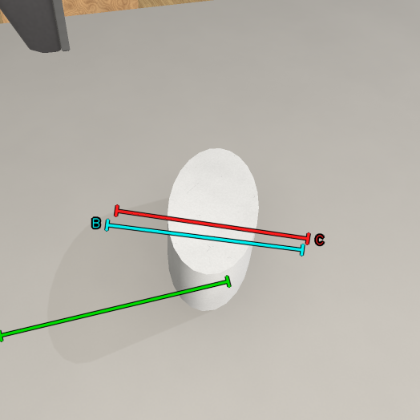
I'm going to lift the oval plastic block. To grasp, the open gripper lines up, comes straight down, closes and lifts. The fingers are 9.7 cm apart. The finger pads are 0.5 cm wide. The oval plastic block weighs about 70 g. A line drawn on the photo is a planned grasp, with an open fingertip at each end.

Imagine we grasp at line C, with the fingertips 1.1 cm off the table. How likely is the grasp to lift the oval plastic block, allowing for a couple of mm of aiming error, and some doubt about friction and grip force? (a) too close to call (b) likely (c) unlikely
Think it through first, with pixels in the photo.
Open fingertips: [116, 210] and [307, 238]
Way in: clear.
The fingers overlap it by 1.8 cm from their tips.
Width at the pads: 4.1 cm
Once gripped, the pads press on it head-on.
Weight: about 70 g
Center of mass: [211, 223], 0.2 cm horizontally from the middle of where it's gripped
The pads can hold that.
Answer: b
